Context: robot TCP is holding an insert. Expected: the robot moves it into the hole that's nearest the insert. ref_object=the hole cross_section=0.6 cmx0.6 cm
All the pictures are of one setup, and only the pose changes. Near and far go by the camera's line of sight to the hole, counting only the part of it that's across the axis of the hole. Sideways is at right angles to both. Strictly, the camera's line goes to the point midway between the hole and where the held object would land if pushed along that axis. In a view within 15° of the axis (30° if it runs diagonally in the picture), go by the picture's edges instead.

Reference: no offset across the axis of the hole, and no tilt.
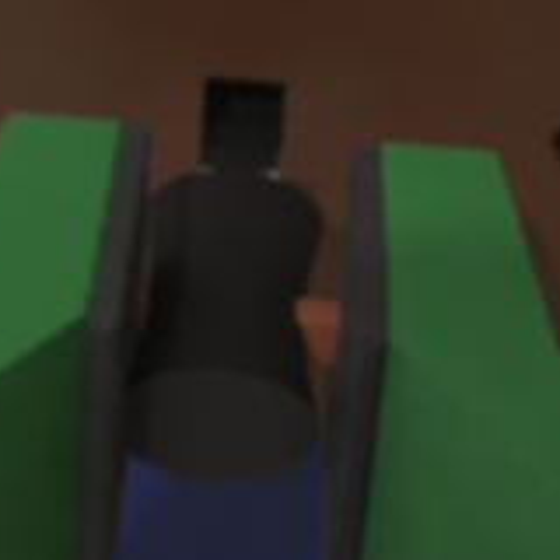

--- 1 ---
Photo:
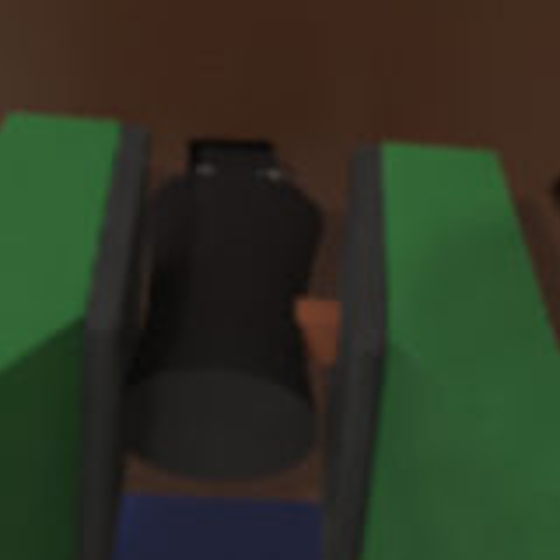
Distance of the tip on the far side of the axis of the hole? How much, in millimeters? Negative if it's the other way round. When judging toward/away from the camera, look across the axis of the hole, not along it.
-1
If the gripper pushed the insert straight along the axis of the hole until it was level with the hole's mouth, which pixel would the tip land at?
(239,160)
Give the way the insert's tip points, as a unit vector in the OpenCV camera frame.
[0.03, -0.48, 0.88]

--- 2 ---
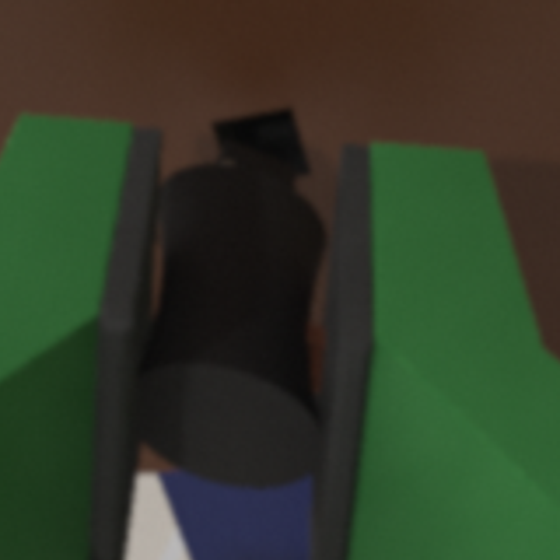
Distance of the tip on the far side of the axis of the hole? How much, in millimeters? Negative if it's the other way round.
-2
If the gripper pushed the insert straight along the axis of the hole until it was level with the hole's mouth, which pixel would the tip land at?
(250,127)
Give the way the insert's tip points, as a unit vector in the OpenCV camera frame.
[0.03, -0.48, 0.88]

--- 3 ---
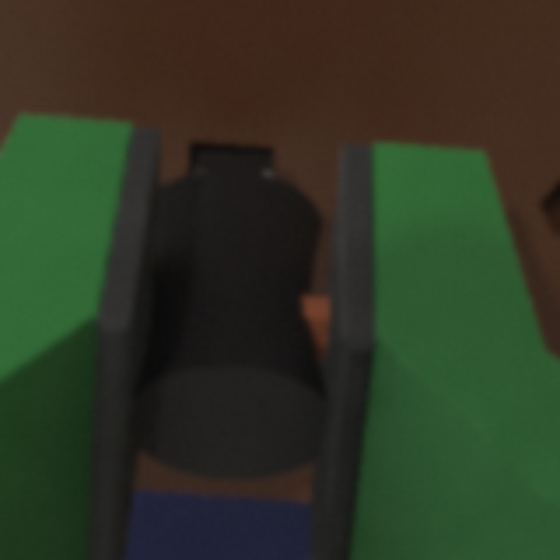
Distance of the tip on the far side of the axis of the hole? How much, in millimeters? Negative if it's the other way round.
-3
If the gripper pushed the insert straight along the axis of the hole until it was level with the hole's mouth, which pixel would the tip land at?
(234,144)
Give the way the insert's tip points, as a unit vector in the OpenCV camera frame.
[-0.02, -0.47, 0.88]

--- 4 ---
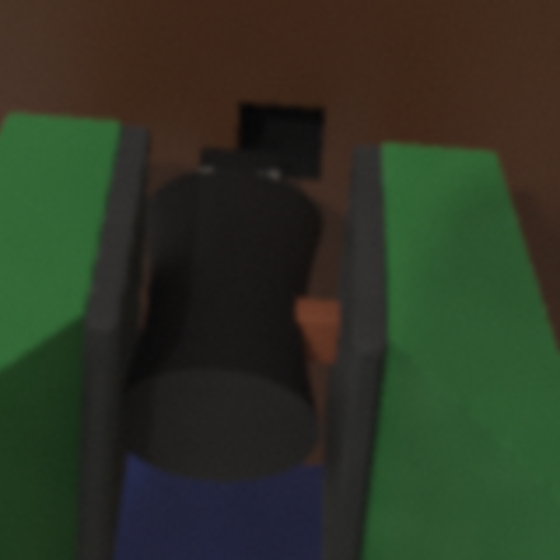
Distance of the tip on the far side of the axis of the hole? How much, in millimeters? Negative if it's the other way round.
2
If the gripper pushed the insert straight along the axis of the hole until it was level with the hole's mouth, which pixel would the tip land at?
(239,161)
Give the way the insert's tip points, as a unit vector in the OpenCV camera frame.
[0.03, -0.48, 0.88]

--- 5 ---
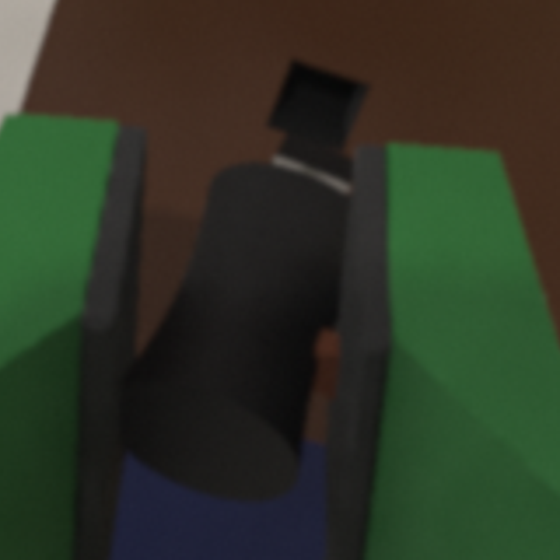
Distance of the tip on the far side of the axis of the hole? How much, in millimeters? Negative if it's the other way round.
0
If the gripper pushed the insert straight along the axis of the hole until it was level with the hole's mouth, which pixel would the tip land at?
(321,103)
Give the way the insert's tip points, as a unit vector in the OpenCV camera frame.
[0.25, -0.54, 0.81]

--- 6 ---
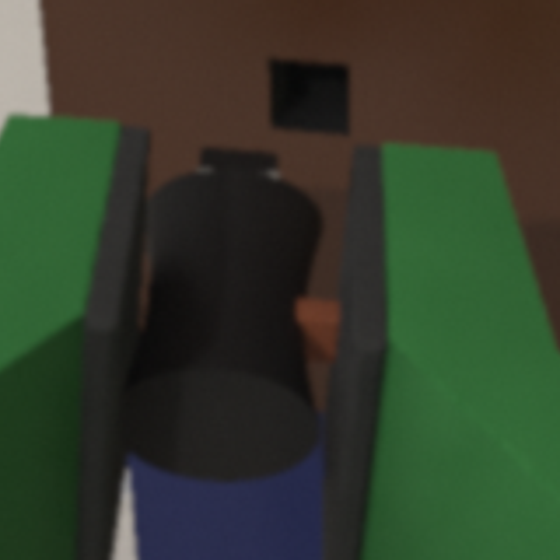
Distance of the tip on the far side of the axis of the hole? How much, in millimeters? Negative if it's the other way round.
1
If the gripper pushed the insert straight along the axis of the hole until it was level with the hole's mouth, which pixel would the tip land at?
(275,94)
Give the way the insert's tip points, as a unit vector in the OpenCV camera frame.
[0.03, -0.48, 0.88]

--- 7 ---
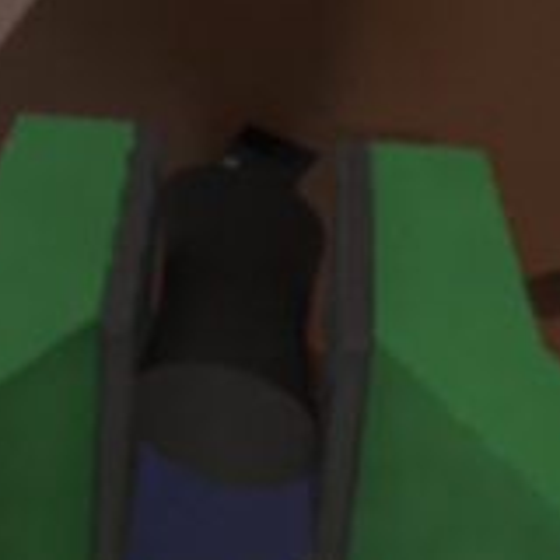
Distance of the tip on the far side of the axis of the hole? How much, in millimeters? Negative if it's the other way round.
0
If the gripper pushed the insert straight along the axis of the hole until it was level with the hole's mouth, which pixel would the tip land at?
(246,166)
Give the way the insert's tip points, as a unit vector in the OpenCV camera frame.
[0.03, -0.48, 0.88]
